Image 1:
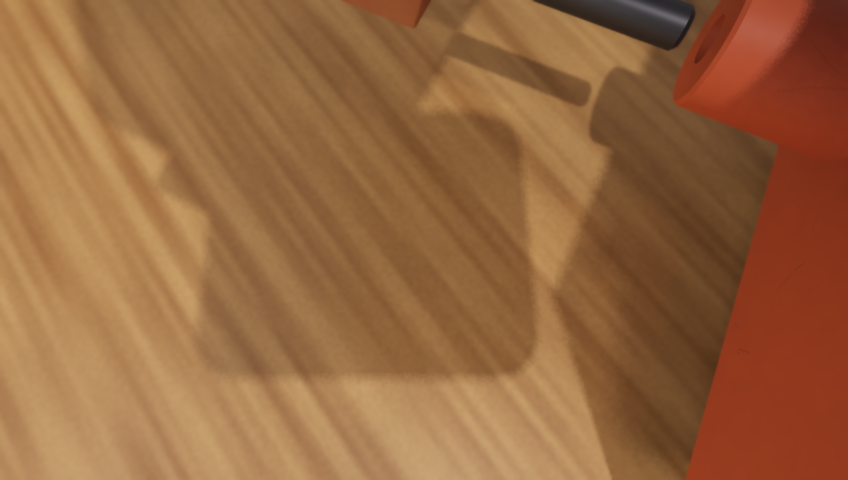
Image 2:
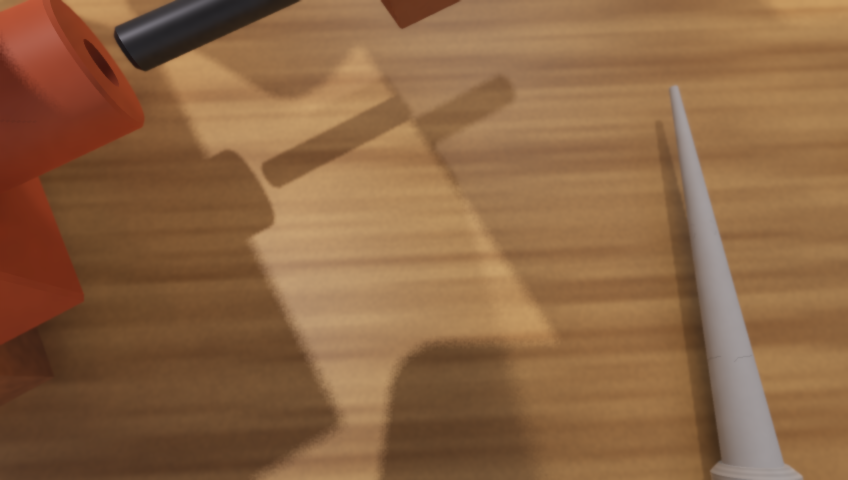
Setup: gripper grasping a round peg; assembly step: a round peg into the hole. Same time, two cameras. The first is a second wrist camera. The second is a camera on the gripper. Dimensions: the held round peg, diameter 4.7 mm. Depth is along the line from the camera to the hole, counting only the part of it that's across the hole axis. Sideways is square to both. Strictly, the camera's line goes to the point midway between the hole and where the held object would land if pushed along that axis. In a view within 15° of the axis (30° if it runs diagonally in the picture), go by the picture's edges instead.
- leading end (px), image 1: (685, 30)
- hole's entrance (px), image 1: (709, 39)
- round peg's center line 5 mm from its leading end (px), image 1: (639, 13)
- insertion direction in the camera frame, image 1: [0.90, 0.41, -0.13]
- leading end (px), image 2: (125, 51)
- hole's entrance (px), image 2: (101, 63)
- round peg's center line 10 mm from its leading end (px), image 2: (216, 11)
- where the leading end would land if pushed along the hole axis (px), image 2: (101, 62)
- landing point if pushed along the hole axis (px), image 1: (709, 39)
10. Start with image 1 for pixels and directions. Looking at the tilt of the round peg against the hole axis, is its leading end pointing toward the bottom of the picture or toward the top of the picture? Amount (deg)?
0 deg
